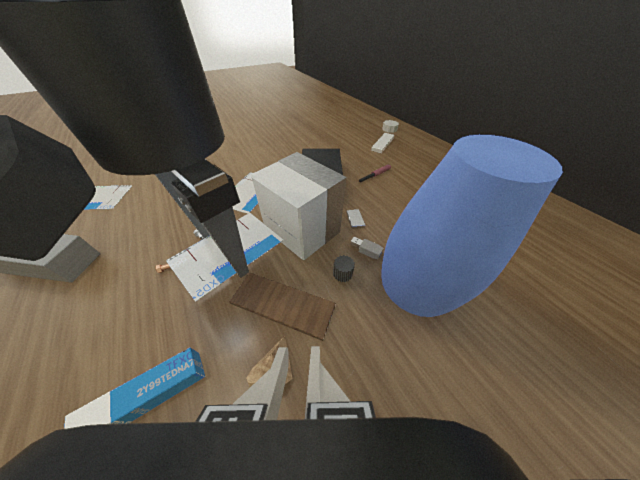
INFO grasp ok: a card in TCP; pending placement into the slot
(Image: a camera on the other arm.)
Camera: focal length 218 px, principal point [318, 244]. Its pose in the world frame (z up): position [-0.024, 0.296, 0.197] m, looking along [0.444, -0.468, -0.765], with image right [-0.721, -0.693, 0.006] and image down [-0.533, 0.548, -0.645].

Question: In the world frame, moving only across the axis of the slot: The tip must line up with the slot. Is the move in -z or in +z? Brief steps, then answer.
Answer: Move down in the image ≈ 8.1 mm, along [-0.74, 0.00, -0.67]
Move away from the camera ≈ 9.4 mm, along [0.67, 0.00, -0.74]
z: 8.1 × -0.67 + 9.4 × -0.74 = -12.4 mm
Final answer: -z

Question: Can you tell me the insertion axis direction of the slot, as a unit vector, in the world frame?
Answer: [0.00, -1.00, 0.00]

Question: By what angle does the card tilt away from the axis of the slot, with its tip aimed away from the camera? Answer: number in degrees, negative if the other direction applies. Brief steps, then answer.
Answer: If it were straight, the card would be seen about 70° from end-on
It's seen about 70° from end-on
Its rear end leans 70 - 70 = 0°
Final answer: 0

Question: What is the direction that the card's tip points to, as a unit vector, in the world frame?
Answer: [0.00, -1.00, 0.00]

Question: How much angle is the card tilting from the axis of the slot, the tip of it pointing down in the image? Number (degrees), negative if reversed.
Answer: 0

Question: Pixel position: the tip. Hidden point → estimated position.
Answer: [265, 225]

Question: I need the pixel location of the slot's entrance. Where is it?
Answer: [280, 226]

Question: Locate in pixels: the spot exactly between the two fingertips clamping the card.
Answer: [225, 255]

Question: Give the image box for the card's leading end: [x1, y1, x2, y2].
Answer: [250, 213, 282, 239]

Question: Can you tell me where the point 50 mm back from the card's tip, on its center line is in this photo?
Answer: [220, 254]

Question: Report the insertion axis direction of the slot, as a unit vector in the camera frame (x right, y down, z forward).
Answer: [0.69, -0.55, 0.47]

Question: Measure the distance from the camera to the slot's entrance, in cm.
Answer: 23.7 cm

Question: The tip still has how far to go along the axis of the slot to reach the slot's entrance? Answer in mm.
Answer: 16.1 mm

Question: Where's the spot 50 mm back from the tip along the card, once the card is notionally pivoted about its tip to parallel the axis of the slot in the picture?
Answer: [220, 254]

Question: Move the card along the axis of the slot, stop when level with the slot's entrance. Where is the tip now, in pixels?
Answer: [278, 217]
